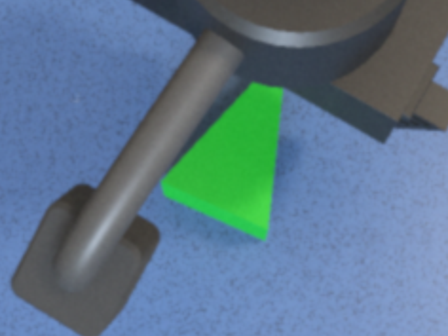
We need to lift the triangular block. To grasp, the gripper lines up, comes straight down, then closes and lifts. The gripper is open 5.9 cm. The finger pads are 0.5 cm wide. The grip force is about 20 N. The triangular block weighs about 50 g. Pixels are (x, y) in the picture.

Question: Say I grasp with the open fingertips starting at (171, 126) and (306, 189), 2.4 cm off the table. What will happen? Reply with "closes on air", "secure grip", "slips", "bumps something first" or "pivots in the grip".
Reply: secure grip
